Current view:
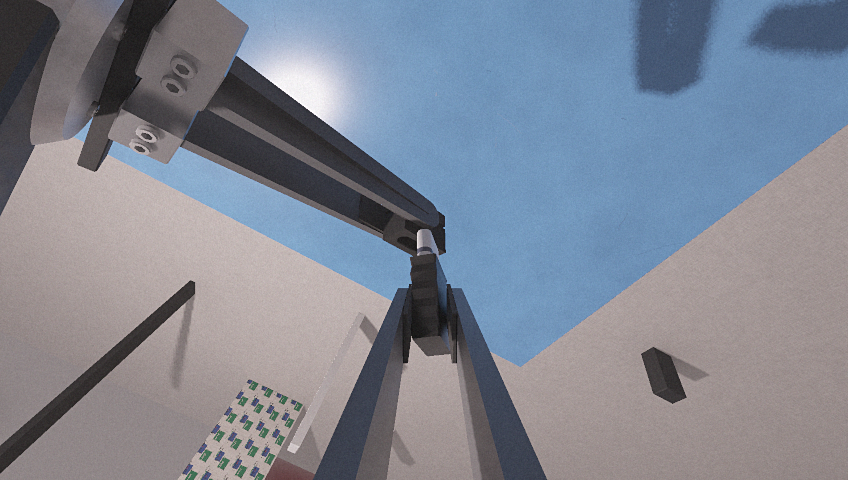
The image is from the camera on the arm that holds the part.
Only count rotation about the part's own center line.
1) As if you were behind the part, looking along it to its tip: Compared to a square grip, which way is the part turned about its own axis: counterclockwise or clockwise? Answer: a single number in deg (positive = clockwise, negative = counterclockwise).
-13
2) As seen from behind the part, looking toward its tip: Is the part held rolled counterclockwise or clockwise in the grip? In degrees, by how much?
counterclockwise, 13°
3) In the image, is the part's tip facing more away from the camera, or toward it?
away
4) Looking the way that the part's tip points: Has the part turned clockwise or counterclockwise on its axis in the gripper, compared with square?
counterclockwise
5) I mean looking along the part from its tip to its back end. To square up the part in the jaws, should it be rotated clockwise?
no
